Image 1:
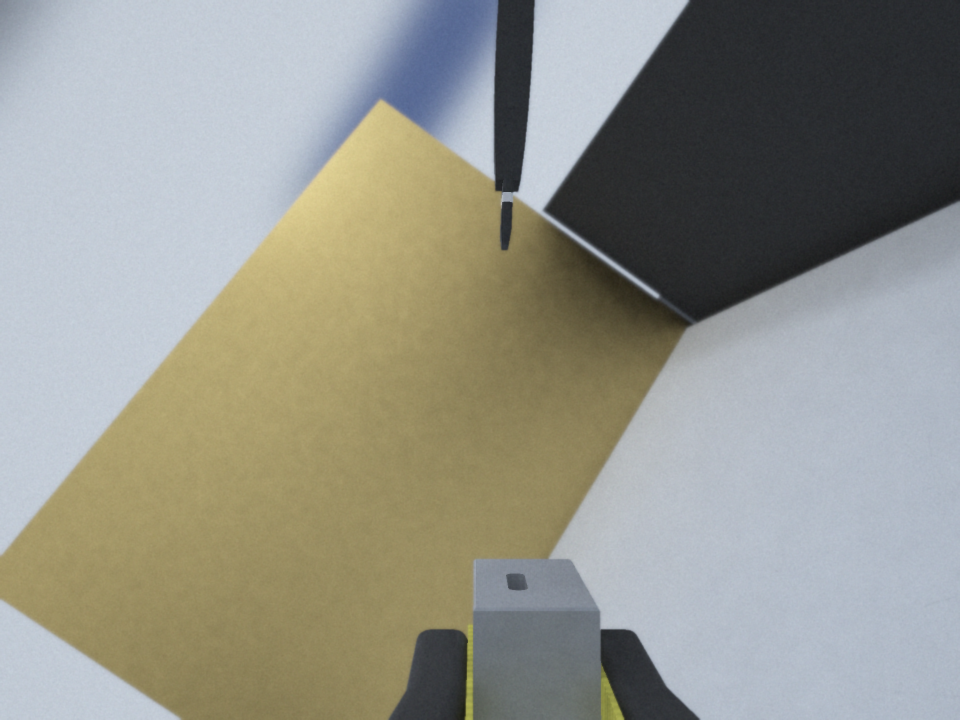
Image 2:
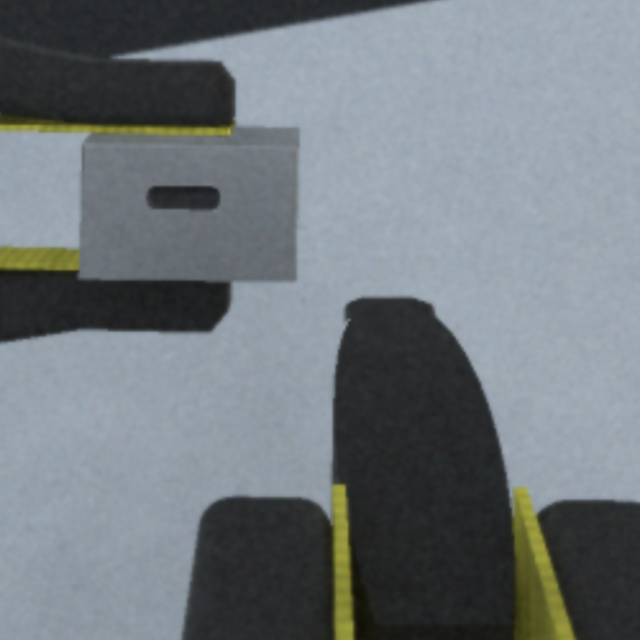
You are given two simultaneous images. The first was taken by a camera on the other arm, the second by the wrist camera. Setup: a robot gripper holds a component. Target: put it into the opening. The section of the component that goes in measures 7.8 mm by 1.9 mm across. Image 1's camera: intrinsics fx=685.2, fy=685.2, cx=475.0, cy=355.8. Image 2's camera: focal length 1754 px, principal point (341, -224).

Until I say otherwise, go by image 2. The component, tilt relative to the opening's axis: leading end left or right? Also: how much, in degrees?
0.2 degrees right

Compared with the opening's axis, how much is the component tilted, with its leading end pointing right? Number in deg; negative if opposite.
0.2

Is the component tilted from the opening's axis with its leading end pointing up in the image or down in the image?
Up

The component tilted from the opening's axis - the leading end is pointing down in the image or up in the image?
Up

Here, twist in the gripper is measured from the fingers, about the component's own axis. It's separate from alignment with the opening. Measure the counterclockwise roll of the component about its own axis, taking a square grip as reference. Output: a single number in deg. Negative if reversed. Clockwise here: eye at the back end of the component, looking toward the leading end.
0.0

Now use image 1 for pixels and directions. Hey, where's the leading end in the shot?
(504, 247)

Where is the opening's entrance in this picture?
(516, 581)

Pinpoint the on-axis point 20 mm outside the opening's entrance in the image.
(516, 441)

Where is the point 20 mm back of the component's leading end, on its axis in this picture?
(509, 137)

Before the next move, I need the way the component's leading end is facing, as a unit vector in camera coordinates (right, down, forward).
[-0.04, 1.00, -0.05]

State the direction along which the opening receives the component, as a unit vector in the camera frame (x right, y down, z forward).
[0.00, 1.00, -0.05]

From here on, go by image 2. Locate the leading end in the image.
(388, 304)

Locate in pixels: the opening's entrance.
(183, 197)

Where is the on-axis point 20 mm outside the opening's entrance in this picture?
(170, 232)

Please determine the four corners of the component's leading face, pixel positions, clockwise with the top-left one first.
(359, 296), (417, 297), (417, 311), (358, 310)

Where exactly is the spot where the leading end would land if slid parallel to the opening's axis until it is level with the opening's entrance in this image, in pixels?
(367, 194)

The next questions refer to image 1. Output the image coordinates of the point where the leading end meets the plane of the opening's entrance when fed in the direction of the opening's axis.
(505, 547)

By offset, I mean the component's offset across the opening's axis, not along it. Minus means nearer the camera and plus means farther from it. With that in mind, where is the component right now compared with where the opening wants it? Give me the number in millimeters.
+21.7 mm
